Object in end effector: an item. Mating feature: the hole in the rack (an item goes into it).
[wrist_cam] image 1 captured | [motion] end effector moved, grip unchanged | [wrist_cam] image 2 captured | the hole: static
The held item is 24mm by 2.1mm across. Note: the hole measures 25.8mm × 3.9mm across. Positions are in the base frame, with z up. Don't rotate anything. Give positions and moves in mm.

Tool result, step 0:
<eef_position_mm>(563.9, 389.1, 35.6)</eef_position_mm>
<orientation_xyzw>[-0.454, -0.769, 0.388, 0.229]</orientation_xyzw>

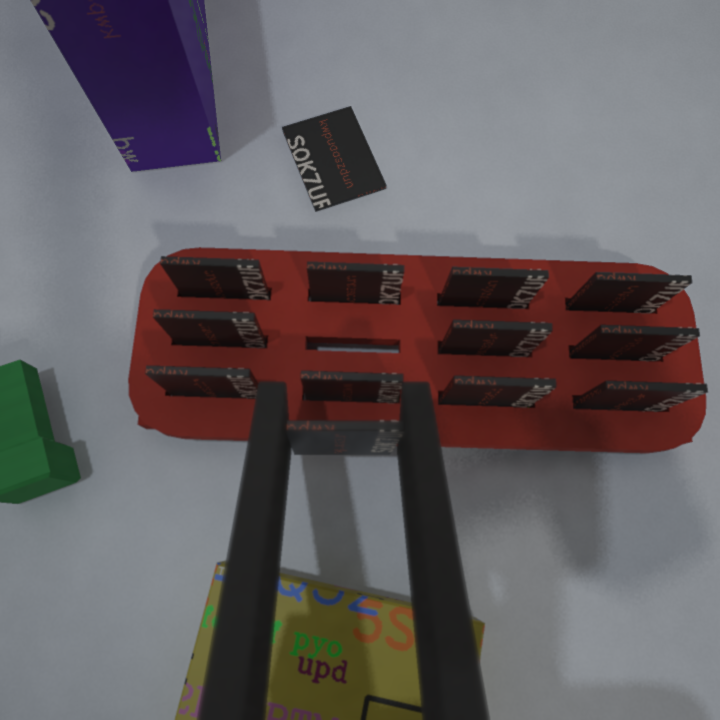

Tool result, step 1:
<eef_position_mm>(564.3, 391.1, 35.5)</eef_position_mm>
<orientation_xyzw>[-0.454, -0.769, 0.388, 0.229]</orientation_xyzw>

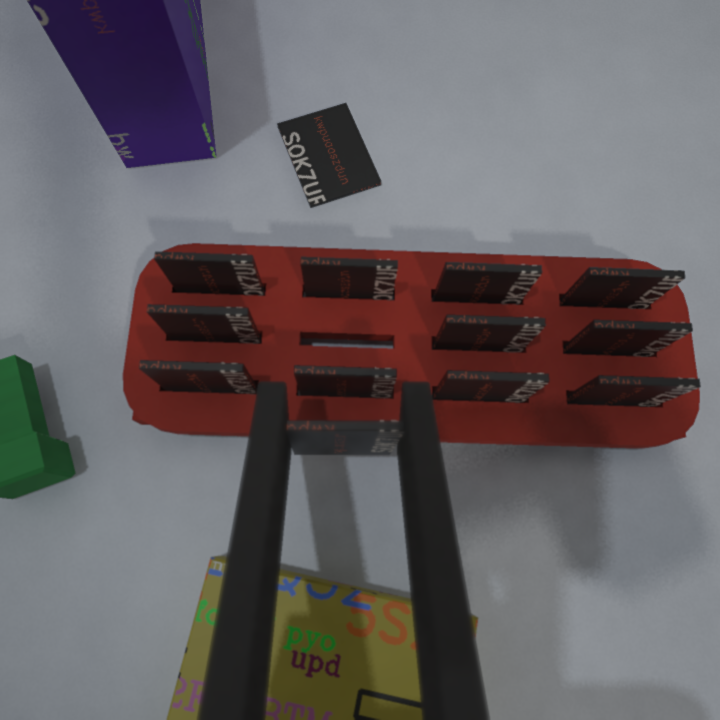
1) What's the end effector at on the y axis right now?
391.1 mm
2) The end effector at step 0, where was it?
(563.9, 389.1, 35.6)
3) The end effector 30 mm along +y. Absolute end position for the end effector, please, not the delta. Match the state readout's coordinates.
(564.3, 421.1, 35.5)
